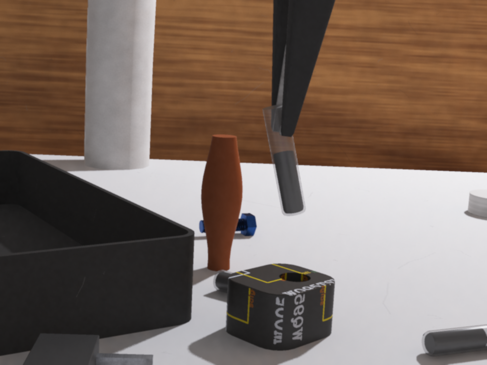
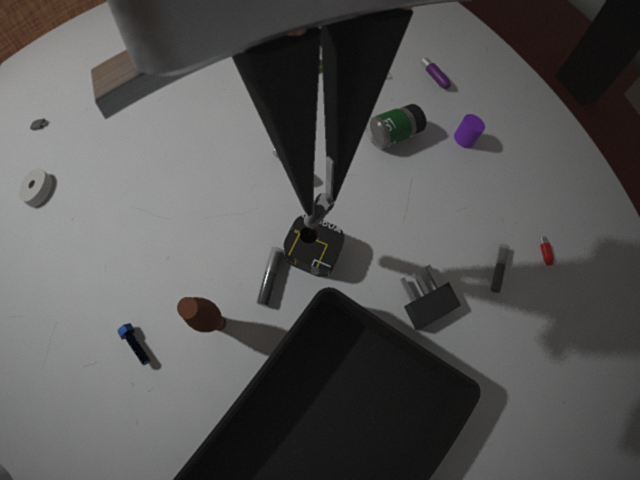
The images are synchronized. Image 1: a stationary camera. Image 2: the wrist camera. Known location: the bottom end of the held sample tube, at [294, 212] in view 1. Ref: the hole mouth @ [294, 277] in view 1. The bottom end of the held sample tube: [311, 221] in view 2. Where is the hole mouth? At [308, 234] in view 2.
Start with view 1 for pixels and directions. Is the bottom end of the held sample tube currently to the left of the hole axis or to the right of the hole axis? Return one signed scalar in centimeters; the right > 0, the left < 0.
-0.19

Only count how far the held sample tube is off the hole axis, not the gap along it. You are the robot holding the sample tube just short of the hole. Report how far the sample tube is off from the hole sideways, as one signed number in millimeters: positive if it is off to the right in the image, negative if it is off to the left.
-1.9 mm

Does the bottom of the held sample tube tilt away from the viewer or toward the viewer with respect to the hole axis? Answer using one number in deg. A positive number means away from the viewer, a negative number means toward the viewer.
3.5

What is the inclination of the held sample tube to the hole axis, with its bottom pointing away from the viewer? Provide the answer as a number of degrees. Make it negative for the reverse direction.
3.5

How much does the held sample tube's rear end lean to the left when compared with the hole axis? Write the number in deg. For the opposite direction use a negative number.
13.5

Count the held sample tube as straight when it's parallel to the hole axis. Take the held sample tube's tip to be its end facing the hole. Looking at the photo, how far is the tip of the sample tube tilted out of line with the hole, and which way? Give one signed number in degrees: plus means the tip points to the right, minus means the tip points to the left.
13.5°

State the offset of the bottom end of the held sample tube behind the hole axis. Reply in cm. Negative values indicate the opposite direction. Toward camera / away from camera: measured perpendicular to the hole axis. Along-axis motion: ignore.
-0.06
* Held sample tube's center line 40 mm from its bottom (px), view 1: [276, 115]
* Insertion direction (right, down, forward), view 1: [-0.05, 0.98, 0.18]
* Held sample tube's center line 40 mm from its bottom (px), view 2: [323, 204]
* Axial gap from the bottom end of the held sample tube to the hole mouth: 2.69 cm
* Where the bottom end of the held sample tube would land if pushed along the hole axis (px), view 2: [310, 237]
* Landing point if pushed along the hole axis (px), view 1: [290, 277]

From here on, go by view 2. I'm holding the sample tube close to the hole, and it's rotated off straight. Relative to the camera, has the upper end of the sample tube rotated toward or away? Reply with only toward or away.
toward
